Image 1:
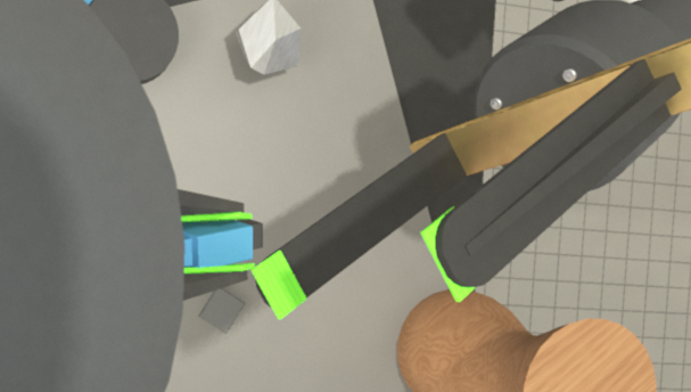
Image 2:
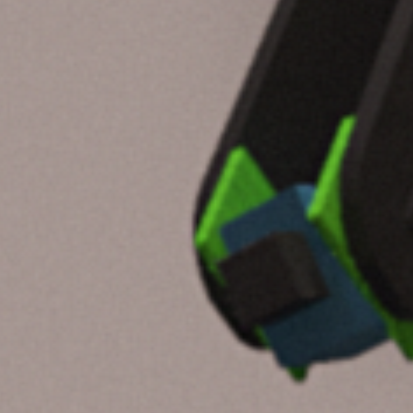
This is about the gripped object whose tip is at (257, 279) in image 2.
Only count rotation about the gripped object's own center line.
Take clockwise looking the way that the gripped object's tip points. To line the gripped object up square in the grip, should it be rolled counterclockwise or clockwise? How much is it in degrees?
14° counterclockwise

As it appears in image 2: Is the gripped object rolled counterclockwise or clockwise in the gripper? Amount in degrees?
14° counterclockwise

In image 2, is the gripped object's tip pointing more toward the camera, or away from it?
Toward

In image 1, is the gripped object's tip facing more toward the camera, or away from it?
Away

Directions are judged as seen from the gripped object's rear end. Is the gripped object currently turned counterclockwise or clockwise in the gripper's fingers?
Clockwise

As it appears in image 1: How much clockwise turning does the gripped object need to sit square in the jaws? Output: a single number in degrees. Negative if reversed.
-14
